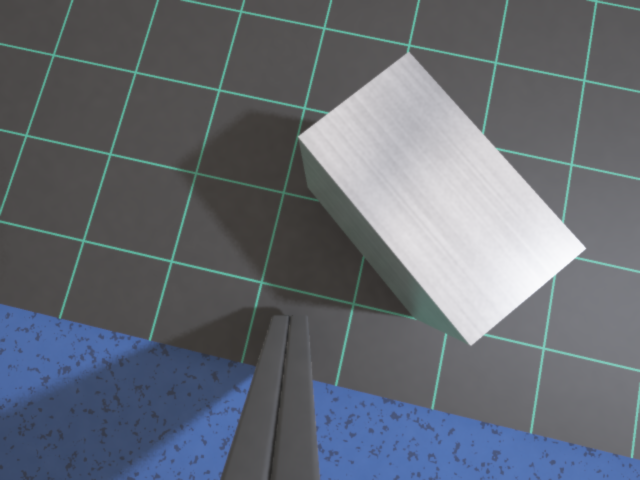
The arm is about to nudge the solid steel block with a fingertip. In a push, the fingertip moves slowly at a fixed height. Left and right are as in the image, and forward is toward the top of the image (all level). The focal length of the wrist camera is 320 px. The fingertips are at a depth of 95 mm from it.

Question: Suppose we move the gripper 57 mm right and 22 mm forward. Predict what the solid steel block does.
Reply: It slides, and turns counterclockwise by about 45° (seen from above).
